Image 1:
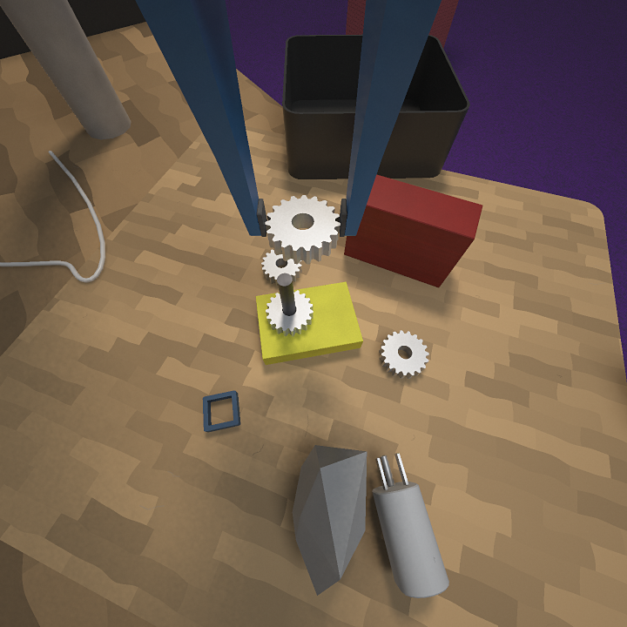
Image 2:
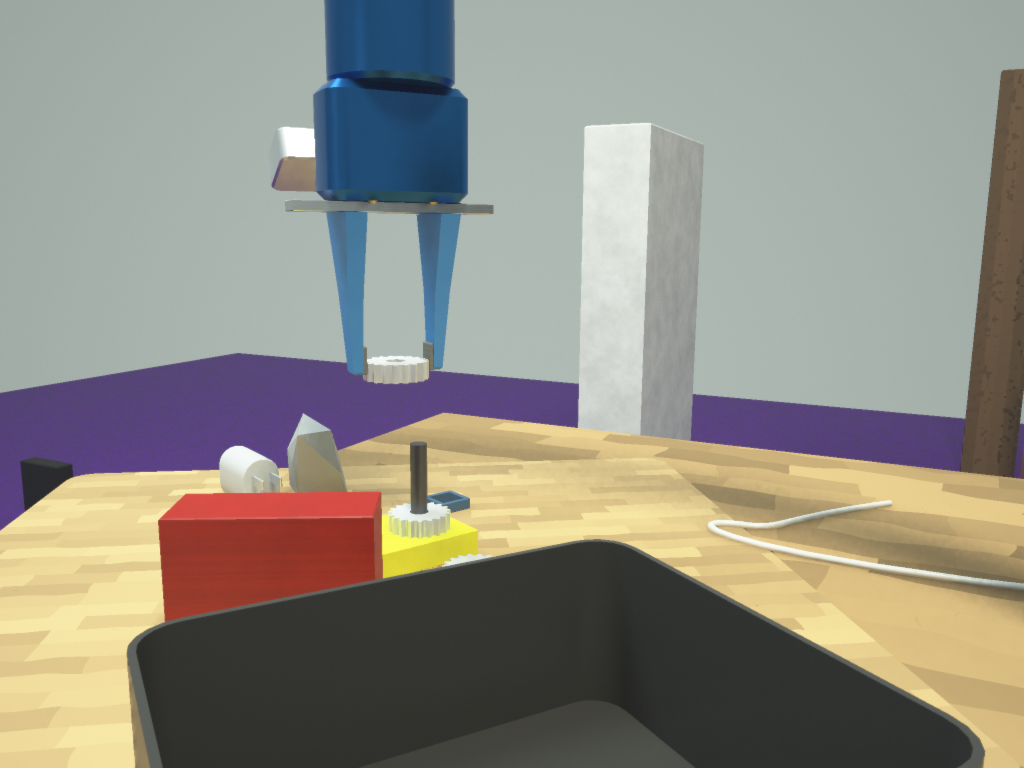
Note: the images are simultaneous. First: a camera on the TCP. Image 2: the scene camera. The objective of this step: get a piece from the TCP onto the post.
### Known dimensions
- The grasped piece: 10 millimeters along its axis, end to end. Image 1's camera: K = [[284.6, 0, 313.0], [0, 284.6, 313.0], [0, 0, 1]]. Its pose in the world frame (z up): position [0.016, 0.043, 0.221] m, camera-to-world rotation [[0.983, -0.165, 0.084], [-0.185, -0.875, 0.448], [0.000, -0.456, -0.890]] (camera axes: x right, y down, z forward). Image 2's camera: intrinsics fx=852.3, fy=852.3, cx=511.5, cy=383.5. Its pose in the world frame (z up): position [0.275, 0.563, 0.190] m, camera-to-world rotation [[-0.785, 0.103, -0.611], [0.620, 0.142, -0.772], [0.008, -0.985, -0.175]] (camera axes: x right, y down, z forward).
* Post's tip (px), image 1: (284, 279)
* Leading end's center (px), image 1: (303, 235)
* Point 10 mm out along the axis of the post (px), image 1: (283, 270)
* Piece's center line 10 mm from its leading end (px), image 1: (302, 221)
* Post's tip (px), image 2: (418, 443)
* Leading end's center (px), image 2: (395, 378)
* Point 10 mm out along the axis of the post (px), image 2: (418, 426)
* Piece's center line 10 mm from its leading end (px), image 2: (395, 361)
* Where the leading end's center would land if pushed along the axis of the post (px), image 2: (397, 446)
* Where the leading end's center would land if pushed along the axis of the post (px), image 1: (305, 278)
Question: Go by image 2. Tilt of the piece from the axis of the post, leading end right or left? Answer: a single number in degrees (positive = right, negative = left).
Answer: 0
